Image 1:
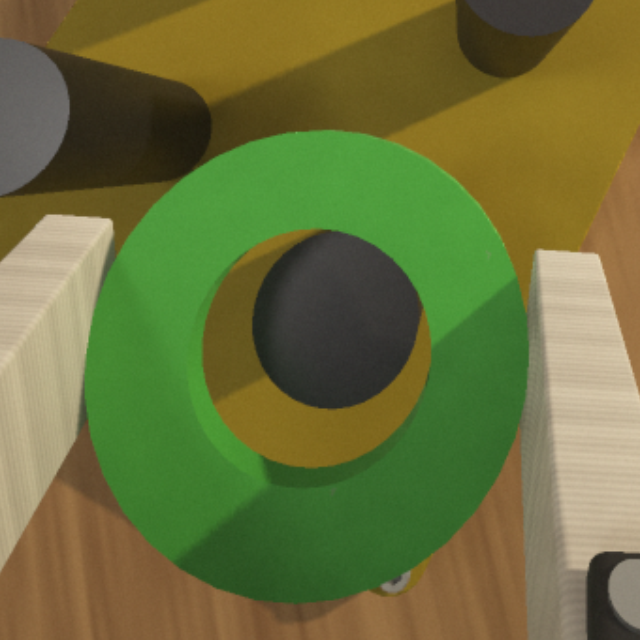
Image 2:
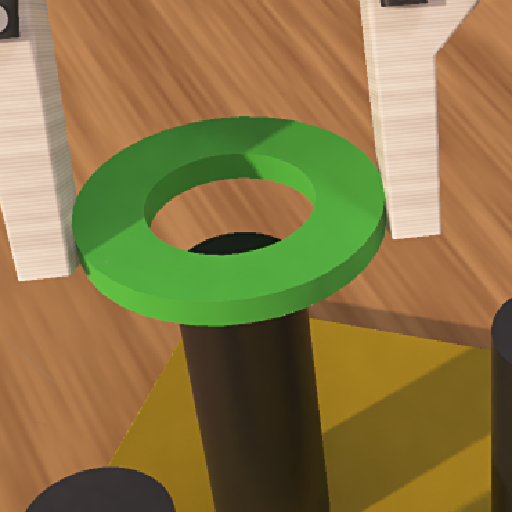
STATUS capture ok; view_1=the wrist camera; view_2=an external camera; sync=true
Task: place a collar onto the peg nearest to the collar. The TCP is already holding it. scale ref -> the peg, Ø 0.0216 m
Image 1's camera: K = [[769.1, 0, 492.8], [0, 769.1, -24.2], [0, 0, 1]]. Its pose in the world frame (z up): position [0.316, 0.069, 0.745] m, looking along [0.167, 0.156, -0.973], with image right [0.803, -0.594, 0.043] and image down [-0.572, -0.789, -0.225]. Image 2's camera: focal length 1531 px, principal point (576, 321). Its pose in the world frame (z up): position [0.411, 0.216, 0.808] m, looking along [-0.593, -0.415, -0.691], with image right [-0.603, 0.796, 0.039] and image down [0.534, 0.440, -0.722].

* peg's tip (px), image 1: (336, 318)
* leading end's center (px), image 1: (318, 342)
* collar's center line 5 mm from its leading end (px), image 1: (310, 354)
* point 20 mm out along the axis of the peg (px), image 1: (306, 357)
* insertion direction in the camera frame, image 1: [-0.04, 0.22, 0.97]
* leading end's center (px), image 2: (234, 227)
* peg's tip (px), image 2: (237, 274)
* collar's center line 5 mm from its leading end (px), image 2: (230, 202)
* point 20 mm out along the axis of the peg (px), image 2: (223, 179)
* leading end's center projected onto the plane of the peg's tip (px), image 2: (240, 270)
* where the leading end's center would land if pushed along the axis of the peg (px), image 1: (331, 324)
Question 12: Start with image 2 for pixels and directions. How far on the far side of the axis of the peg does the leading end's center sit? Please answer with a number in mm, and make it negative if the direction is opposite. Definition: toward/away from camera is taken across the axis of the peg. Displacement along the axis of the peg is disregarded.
0.8
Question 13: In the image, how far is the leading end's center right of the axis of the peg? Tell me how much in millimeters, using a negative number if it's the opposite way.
0.6
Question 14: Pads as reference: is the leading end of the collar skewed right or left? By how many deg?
0°
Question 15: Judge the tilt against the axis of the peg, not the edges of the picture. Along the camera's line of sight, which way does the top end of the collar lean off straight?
Away from the camera
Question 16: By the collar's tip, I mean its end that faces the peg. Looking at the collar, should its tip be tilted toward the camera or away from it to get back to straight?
away
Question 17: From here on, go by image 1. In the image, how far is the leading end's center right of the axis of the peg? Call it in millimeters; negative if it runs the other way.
-0.6
